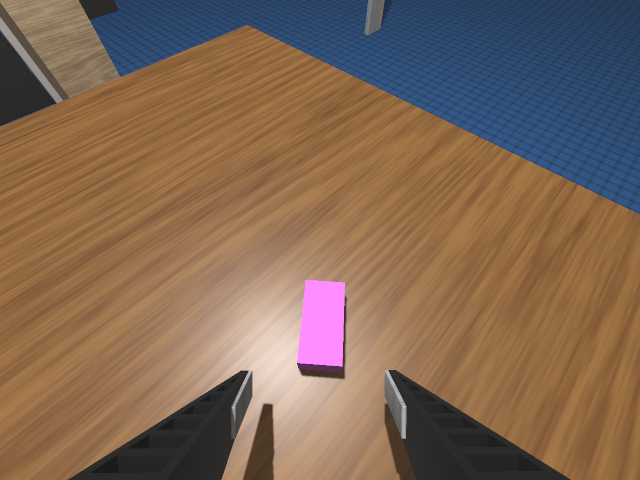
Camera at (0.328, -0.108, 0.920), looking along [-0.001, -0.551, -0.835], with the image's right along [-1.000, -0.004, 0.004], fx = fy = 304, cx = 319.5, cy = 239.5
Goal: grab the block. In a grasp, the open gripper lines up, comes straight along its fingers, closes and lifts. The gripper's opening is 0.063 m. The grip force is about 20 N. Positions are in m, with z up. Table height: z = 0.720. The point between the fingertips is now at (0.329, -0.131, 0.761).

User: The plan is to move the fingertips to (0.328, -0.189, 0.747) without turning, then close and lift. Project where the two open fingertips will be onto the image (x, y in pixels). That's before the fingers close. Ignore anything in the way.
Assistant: (269, 283) and (370, 283)

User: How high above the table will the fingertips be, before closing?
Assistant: 0.027 m

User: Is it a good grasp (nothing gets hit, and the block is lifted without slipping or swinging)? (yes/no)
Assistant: no
